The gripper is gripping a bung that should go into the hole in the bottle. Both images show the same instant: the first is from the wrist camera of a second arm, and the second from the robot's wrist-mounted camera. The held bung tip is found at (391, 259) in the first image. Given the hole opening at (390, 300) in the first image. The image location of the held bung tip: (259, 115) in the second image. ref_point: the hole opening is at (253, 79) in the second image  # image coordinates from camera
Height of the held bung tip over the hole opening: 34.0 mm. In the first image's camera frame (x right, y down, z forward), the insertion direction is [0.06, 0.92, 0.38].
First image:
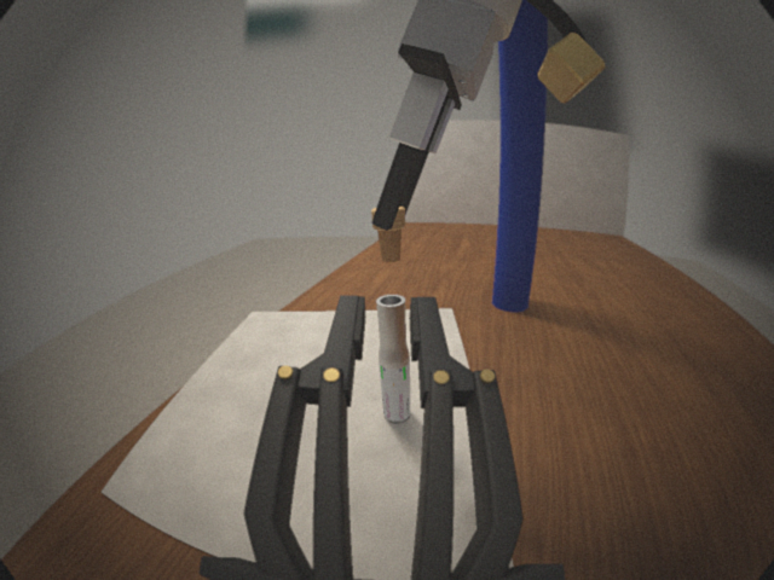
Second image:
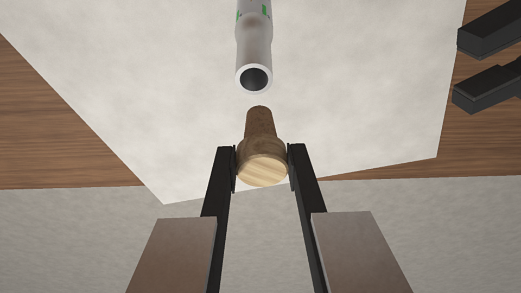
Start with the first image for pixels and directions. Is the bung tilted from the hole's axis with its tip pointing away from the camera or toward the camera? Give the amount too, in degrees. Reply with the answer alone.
Away, 1°

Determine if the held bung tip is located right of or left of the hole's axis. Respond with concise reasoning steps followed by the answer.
Tip at (391, 259), hole at (390, 300)
Gap along the axis ≈ 34.0 mm
Pushed straight in, it lands at (393, 302)
Its miss has a component of 2.7 px right
Scale that way ≈ 1.3 px/mm
Offset = 2.7 / 1.3 = 2.1 mm
Final answer: Right

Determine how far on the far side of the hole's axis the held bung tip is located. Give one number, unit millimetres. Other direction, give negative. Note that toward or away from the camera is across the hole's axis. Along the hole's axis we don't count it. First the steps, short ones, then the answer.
The first image: tip at (391, 259), hole at (390, 300)
The second image: tip at (259, 115), hole at (253, 79)
Let g be the gap along the axis, d the offset away from the first image's camera, and s the offset to the right in the first image
s ≈ 2.1 mm
In the first image it looks 29.5 mm out along the axis: 0.91 g + 0.41 d = 29.5
In the second image it looks 2.7 mm across the axis (right is positive): -0.94 d - 0.35 s = 2.7
Solving: g = 34.1 mm, d = -3.7 mm
Final answer: -3.7

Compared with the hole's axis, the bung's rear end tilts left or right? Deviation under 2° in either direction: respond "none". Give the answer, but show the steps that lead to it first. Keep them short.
Tip at (391, 259)
20 mm back along its center line: (389, 232)
If it were straight, that would be at (389, 232)
The difference has a component of 0.2 px left
At about 1.42 px/mm, that's 0.2 / 1.42 = 0.1 mm
Its rear end leans asin(0.1 / 20) = 0° that way
Final answer: none

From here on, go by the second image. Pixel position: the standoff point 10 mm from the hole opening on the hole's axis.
(253, 90)

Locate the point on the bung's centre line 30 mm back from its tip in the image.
(261, 160)

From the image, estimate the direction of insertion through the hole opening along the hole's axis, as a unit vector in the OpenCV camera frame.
[-0.01, -0.75, 0.66]

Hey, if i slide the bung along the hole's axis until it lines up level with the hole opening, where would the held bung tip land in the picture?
(258, 75)

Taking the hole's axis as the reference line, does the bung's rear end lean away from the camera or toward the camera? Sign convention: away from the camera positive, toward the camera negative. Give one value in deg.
0

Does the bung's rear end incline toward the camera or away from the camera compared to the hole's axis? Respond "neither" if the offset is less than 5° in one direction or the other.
neither
